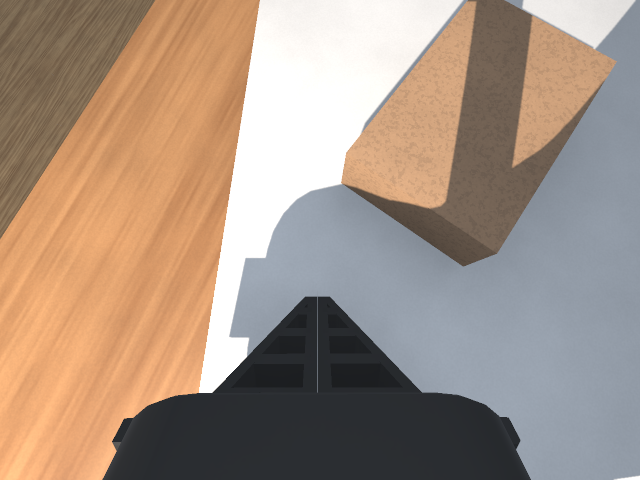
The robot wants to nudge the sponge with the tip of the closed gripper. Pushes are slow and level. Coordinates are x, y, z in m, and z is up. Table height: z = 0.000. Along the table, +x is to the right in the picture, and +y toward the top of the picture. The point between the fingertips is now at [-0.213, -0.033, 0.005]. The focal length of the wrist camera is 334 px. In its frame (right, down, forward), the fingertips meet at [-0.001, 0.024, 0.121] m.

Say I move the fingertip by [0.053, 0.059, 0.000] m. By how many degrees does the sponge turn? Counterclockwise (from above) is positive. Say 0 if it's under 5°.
0

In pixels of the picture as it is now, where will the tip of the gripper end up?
[448, 159]
